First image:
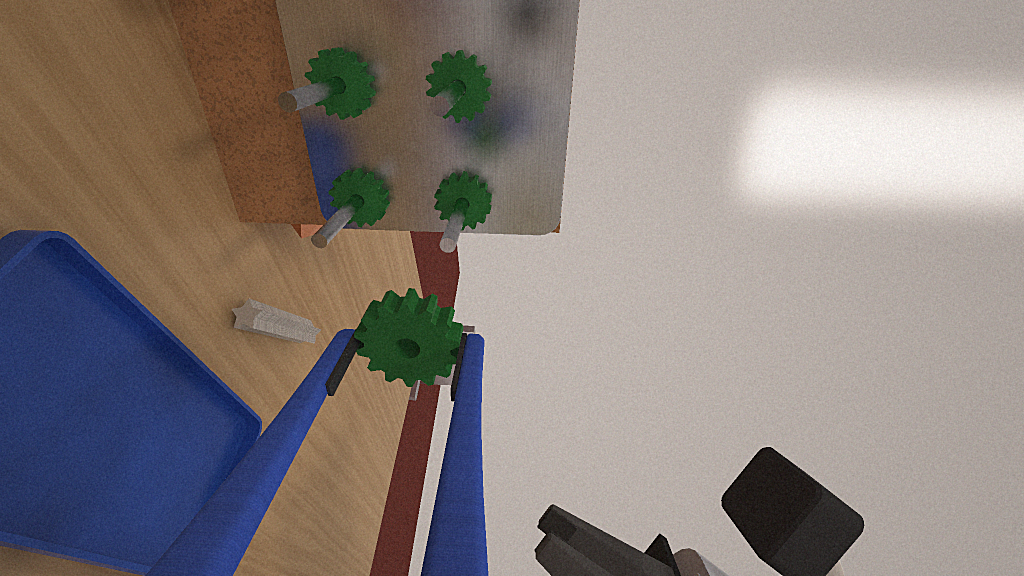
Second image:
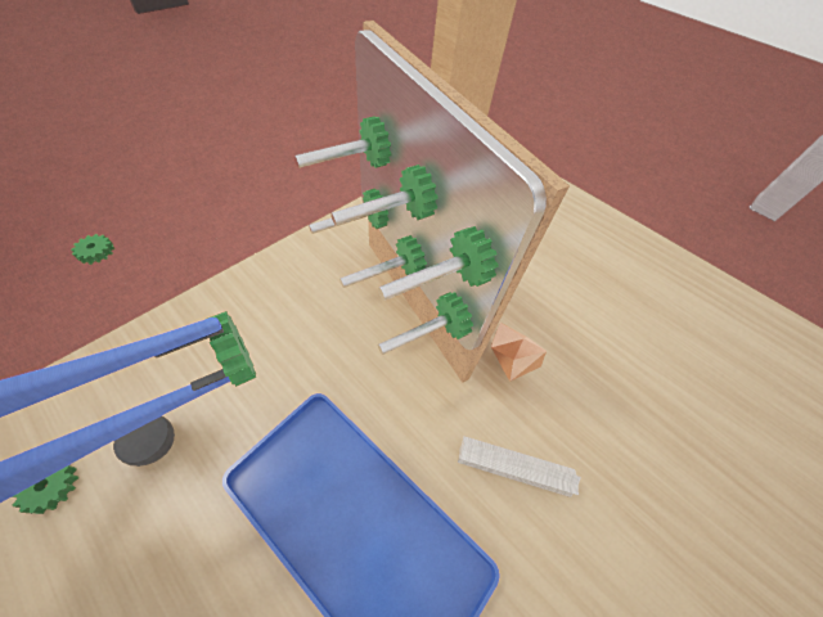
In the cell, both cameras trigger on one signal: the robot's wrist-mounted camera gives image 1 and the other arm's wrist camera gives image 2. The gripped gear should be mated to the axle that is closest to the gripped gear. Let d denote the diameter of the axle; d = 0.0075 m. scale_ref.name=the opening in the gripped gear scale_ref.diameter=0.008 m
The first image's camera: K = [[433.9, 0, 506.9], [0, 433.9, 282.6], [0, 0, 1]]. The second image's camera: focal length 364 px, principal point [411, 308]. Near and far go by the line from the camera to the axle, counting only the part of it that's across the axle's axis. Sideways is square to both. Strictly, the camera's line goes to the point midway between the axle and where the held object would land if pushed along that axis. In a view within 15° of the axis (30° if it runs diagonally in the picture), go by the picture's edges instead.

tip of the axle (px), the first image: [447, 245]
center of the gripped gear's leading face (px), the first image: [413, 330]
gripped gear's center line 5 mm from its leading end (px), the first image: [410, 340]
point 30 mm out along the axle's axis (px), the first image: [436, 278]
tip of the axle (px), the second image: [381, 294]
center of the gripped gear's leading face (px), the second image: [241, 344]
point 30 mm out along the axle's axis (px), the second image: [325, 316]
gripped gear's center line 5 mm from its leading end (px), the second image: [230, 349]
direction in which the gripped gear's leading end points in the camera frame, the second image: [0.86, -0.39, 0.34]
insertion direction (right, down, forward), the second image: [0.86, -0.37, 0.34]
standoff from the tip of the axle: 68.7 mm
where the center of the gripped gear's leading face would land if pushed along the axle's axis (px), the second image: [378, 289]
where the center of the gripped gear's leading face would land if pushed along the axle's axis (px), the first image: [447, 239]
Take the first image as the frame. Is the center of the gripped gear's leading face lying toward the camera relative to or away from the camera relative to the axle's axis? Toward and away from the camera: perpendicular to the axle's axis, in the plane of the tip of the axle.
toward
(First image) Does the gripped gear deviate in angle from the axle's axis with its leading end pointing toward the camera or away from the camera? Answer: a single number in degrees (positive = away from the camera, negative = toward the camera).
-1
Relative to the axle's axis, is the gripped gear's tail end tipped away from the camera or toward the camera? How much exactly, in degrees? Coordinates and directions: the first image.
away, 1°
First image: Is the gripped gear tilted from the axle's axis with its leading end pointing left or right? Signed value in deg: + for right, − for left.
0
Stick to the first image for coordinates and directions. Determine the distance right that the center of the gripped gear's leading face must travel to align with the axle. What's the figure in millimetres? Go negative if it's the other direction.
1.1
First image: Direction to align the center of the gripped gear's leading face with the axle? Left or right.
right
